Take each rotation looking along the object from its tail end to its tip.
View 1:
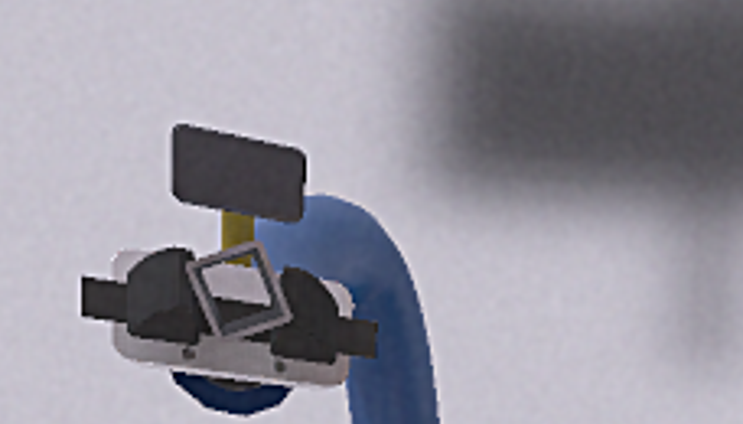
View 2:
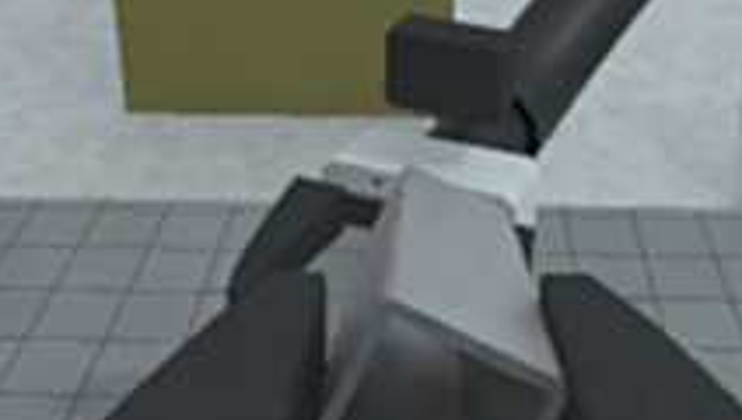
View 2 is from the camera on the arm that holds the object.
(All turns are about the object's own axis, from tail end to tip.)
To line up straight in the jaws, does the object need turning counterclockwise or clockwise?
counterclockwise
